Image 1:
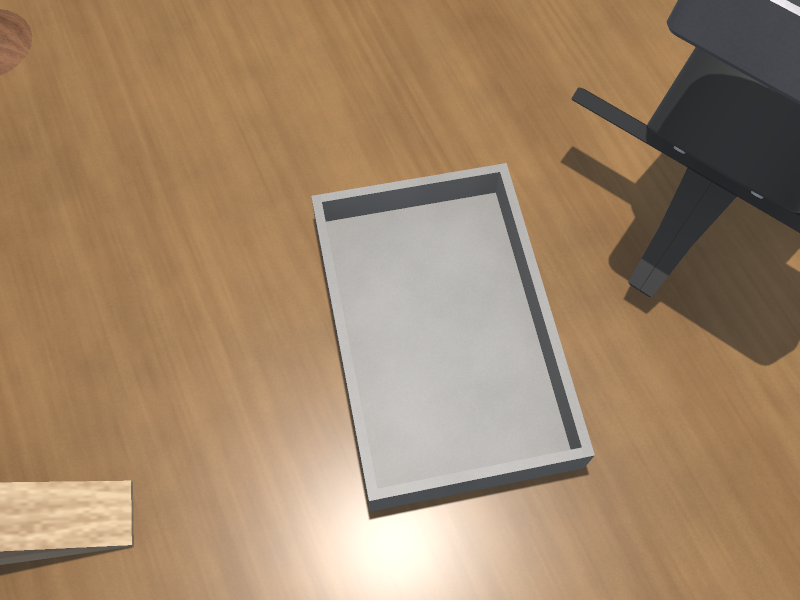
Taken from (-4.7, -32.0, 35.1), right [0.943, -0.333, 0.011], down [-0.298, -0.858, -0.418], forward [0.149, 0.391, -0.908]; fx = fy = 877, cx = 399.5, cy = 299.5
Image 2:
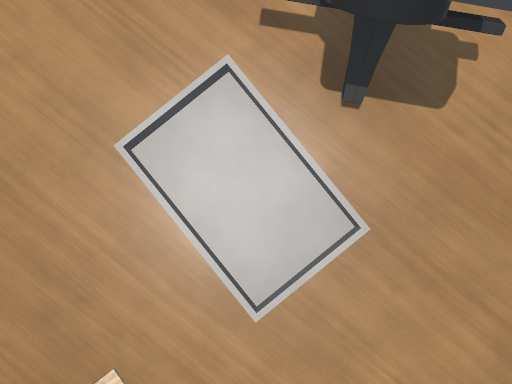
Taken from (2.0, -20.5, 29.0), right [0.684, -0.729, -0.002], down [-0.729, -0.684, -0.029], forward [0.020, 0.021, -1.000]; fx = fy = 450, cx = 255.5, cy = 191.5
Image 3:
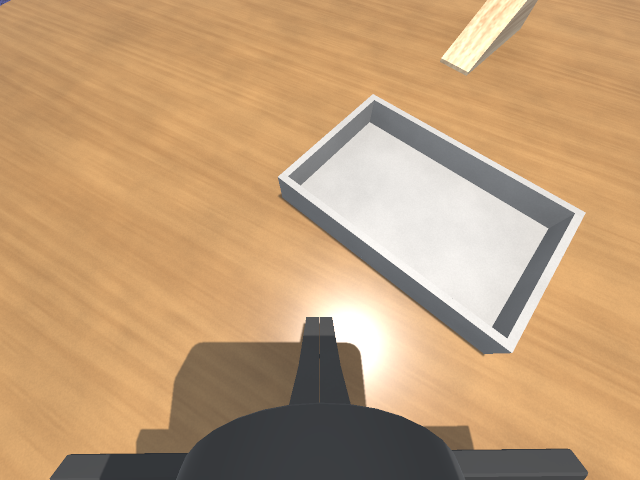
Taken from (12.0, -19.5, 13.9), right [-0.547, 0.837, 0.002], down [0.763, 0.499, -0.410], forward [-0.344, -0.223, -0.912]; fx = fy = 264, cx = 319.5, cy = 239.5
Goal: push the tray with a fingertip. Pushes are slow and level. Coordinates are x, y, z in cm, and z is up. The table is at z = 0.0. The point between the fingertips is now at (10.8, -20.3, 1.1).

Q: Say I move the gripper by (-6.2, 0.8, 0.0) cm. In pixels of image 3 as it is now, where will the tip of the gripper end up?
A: (394, 231)

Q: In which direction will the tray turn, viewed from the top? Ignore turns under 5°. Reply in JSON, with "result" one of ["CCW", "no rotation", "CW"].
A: {"result": "no rotation"}
